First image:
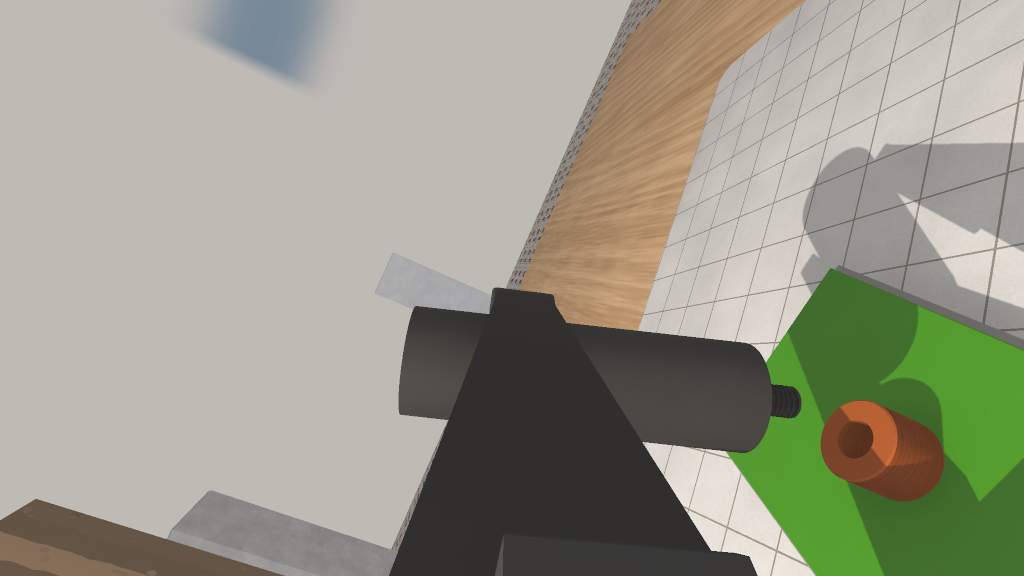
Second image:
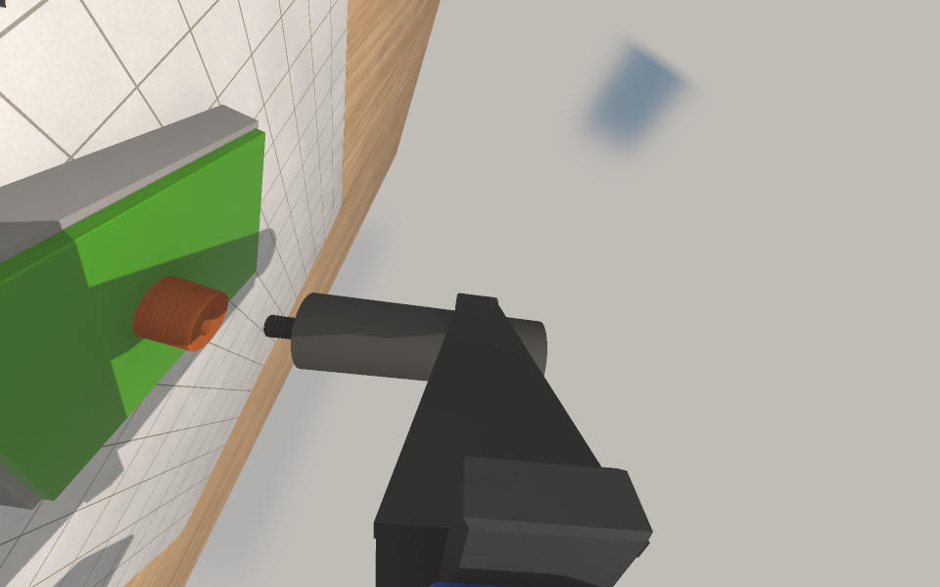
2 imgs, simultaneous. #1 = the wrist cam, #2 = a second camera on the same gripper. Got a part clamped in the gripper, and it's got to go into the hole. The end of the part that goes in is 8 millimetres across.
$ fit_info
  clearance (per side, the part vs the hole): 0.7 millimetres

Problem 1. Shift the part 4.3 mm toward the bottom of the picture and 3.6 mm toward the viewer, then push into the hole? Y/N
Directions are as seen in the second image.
No. Swing the part's rear end 11 degrees toward the bottom of the picture and 14 degrees away from the viewer, pivoting on its tip. Then make that move, and guide it straight in.
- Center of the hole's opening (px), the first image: [854, 439]
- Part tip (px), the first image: [792, 402]
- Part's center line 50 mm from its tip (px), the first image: [594, 380]
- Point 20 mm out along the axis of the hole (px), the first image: [788, 409]
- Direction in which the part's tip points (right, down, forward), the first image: [0.99, 0.12, 0.07]
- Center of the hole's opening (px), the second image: [210, 321]
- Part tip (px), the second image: [269, 325]
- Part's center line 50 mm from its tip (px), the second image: [414, 342]
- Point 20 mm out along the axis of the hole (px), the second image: [275, 341]
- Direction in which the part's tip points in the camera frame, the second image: [-0.99, -0.12, -0.07]
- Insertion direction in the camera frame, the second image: [-0.90, -0.35, -0.25]
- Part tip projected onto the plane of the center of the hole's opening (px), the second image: [221, 310]
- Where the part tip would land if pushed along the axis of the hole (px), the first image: [841, 424]

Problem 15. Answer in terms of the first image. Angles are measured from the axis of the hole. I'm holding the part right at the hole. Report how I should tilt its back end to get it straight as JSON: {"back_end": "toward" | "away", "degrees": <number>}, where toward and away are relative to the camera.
{"back_end": "toward", "degrees": 6}

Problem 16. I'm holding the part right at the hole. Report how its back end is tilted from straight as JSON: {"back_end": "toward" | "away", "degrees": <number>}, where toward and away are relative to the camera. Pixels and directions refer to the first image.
{"back_end": "away", "degrees": 6}
